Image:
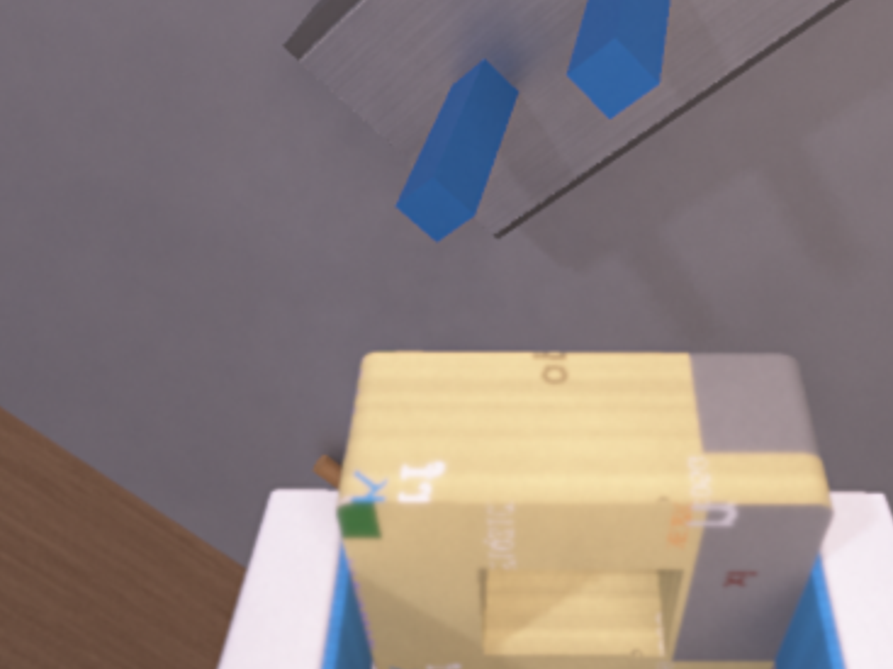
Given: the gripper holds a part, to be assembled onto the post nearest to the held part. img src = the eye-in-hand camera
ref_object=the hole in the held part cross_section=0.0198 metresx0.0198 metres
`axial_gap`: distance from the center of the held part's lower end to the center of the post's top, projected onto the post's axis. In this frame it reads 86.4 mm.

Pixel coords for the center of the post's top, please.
(612, 79)
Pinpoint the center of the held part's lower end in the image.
(573, 471)
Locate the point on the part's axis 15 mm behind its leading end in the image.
(577, 599)
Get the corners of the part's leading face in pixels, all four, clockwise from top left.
(358, 349), (802, 352), (738, 564), (398, 562)
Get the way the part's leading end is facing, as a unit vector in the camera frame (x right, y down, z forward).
[0.00, -0.68, 0.74]
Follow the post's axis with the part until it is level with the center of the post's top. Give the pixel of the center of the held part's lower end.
(636, 93)
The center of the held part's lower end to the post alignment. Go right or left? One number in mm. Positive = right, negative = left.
-5
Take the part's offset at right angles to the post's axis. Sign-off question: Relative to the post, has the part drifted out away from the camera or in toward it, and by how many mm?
Out away from the camera, 2 mm
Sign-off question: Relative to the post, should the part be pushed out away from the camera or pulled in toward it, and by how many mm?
In toward the camera, 2 mm
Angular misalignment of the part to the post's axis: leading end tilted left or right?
Left
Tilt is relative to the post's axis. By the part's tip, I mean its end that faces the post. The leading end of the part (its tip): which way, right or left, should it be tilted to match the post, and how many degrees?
Right, 10°
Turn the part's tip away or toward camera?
away
